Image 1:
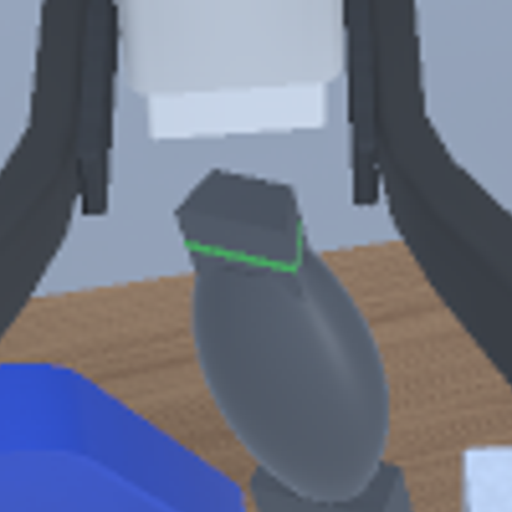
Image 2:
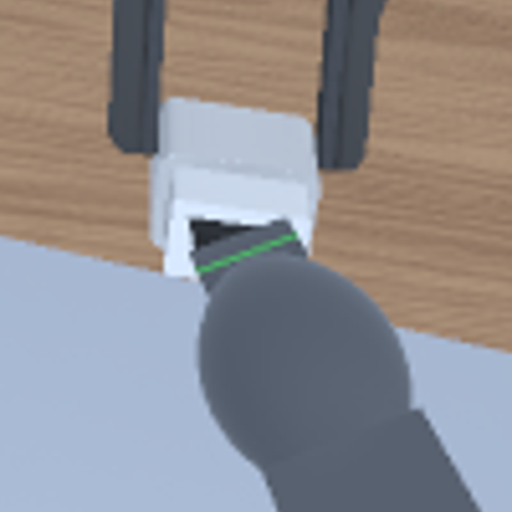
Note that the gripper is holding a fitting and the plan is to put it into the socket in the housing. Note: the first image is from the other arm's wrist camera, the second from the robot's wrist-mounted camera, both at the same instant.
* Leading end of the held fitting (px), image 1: (240, 198)
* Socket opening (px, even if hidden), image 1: (234, 89)
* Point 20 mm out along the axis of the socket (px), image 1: (241, 210)
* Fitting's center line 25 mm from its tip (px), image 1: (286, 350)
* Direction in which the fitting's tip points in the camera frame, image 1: [-0.14, -0.68, -0.72]
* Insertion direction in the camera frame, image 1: [0.02, -0.62, -0.78]
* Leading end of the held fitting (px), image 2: (245, 254)
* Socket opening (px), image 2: (237, 246)
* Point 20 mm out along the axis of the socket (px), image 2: (242, 335)
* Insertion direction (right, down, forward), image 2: [-0.16, -0.60, 0.78]
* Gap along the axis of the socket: 11 mm
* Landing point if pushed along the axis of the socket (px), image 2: (242, 209)
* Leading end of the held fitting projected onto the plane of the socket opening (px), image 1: (236, 132)

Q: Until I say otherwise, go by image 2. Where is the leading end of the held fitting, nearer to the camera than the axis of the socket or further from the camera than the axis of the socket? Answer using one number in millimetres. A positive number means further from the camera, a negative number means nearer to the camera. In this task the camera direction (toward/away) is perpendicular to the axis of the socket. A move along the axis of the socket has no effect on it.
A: -5

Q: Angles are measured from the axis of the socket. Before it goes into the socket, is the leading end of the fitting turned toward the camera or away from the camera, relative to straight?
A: away

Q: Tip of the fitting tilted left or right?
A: Left

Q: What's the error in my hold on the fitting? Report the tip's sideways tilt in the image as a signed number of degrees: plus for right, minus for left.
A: -10°

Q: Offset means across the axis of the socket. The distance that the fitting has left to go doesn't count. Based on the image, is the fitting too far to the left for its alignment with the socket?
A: No

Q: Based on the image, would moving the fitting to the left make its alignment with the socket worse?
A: No

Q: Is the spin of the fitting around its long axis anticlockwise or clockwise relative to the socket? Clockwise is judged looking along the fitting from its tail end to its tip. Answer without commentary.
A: Anticlockwise

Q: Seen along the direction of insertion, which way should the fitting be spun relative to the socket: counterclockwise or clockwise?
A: It should be spun clockwise.
